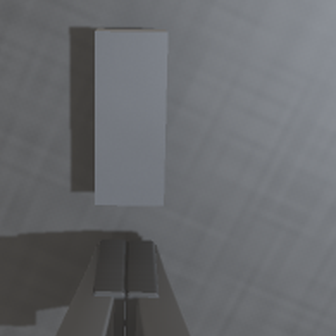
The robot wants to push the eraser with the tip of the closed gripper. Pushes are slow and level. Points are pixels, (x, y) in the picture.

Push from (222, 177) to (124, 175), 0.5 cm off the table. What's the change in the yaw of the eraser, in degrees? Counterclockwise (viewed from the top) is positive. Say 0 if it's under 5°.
-39
